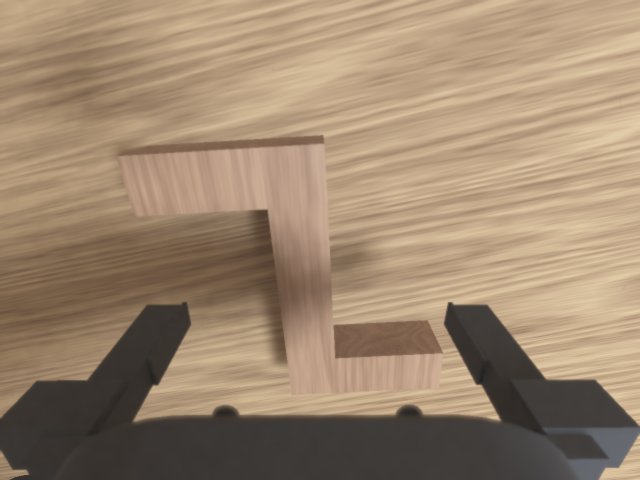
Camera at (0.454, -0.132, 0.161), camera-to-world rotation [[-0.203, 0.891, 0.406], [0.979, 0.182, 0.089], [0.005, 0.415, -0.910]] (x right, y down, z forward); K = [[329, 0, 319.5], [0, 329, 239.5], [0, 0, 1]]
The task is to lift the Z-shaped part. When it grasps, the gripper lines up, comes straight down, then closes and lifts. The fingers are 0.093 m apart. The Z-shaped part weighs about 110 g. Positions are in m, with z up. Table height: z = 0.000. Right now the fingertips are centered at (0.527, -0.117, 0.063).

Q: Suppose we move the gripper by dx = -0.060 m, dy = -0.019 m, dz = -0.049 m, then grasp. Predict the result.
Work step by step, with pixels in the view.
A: Open fingertips: (190, 117) and (413, 118)
Their height above the table: 0.015 m
Way in: clear.
Between the pads: nothing. They close 0.004 m to the side of it.
Answer: The fingers miss it, and close on air.

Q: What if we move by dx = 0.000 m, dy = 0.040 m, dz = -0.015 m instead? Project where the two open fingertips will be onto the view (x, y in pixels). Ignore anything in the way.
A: (300, 306) and (524, 306)

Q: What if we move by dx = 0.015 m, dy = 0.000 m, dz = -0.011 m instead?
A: (197, 326) and (423, 326)

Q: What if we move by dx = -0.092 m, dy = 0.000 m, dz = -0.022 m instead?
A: (227, 32) and (525, 33)

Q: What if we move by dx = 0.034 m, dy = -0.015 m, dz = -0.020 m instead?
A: (169, 339) and (373, 339)

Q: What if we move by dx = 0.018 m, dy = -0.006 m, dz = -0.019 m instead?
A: (190, 318) and (403, 318)

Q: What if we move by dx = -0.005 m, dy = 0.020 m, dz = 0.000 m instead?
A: (247, 310) and (503, 310)

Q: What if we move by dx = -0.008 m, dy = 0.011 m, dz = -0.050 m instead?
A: (247, 241) and (436, 241)
